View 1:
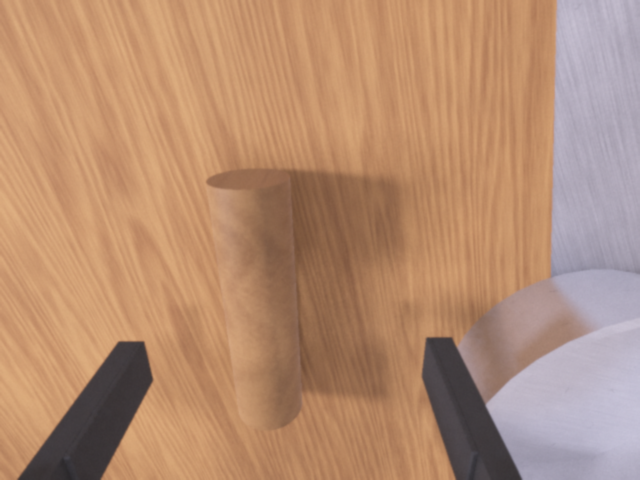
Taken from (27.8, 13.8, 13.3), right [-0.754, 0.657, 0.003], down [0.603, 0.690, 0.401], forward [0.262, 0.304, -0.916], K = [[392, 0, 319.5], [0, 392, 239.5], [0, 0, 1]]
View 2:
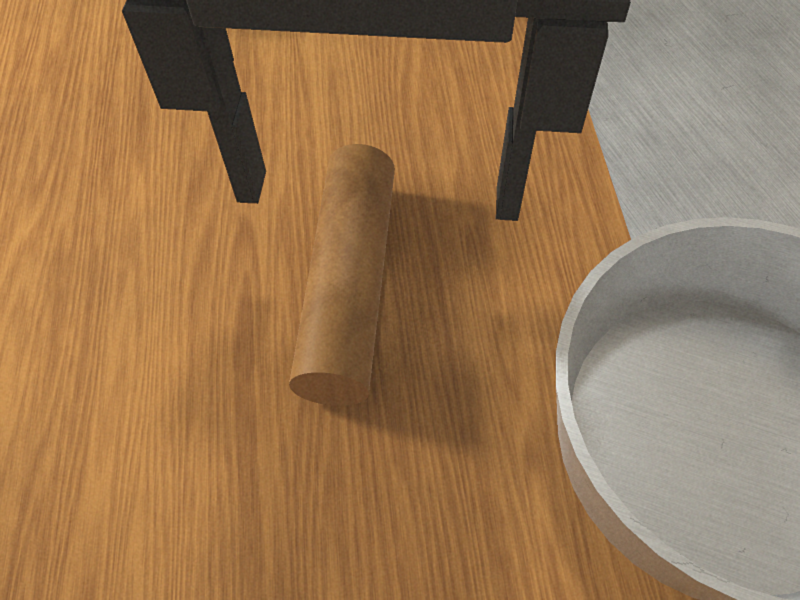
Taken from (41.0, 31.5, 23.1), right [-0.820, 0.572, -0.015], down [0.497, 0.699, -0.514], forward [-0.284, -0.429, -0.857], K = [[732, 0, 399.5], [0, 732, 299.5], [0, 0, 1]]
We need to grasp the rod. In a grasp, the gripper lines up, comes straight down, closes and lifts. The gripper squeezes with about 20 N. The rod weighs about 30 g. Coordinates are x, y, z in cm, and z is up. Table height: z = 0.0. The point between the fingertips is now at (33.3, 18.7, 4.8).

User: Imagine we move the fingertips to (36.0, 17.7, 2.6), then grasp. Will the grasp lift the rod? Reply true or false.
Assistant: false
